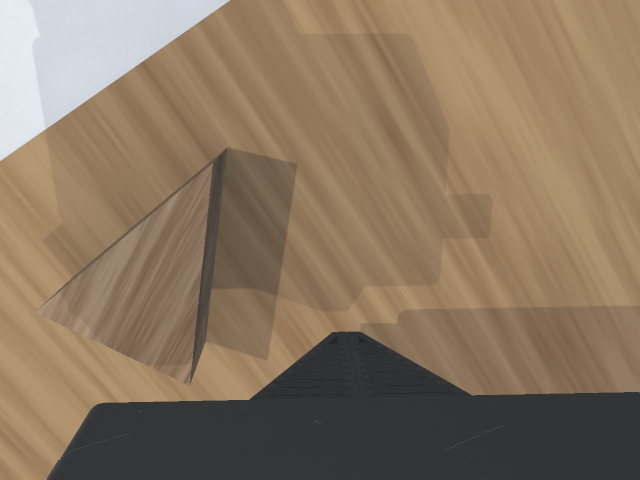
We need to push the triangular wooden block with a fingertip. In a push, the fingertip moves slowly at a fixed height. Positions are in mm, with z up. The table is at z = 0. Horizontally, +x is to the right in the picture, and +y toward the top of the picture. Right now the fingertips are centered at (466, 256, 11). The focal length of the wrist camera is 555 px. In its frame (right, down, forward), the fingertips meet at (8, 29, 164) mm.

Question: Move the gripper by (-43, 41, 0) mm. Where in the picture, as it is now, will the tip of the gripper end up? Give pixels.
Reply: (188, 205)

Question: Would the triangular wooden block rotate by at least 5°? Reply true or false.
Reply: true

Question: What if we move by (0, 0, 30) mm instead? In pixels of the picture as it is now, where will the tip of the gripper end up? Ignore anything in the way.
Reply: (354, 397)
